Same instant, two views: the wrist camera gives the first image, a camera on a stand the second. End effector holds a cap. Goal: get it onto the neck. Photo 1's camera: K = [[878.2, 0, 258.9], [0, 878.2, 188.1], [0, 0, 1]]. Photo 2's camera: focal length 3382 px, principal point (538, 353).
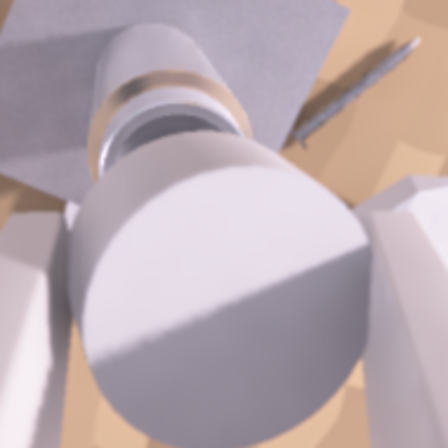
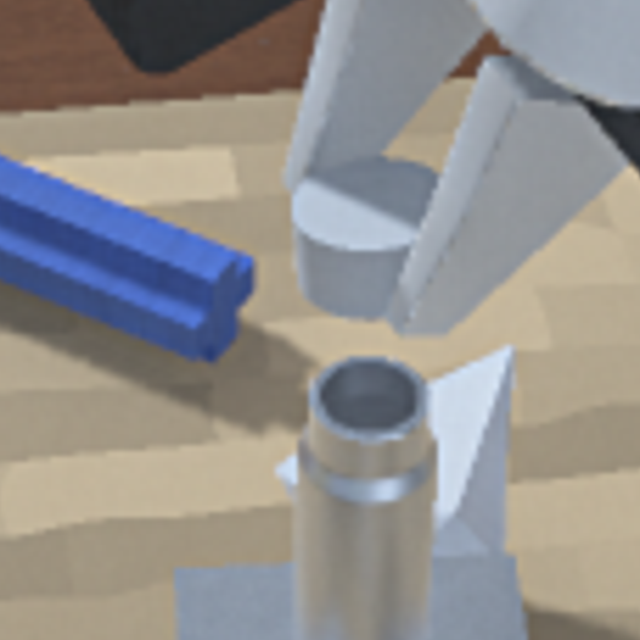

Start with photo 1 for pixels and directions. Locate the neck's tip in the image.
(178, 177)

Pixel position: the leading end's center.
(196, 258)

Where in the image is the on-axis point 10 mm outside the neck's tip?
(183, 199)

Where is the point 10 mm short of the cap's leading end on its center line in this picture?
(224, 295)

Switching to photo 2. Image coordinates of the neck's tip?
(370, 396)

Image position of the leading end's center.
(378, 274)

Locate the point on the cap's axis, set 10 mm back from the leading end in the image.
(374, 224)

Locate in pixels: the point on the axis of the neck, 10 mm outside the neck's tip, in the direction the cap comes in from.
(371, 355)

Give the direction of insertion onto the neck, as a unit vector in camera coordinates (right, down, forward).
[-0.06, 0.70, 0.71]

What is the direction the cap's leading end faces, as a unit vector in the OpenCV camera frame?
[0.03, 0.79, 0.61]

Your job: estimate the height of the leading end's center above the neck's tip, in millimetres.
28.9 mm

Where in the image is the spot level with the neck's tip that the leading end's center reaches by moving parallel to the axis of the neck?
(373, 395)

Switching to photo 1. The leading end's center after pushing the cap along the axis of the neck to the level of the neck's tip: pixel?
(177, 181)

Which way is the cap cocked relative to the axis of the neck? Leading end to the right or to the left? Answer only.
left

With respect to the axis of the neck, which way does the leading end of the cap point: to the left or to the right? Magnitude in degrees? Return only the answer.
left, 9 deg

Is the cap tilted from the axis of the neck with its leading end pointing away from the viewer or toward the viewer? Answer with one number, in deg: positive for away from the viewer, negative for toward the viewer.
-2

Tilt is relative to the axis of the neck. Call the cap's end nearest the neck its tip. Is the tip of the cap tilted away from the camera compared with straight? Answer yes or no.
no

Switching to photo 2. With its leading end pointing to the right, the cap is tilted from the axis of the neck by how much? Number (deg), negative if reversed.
+5
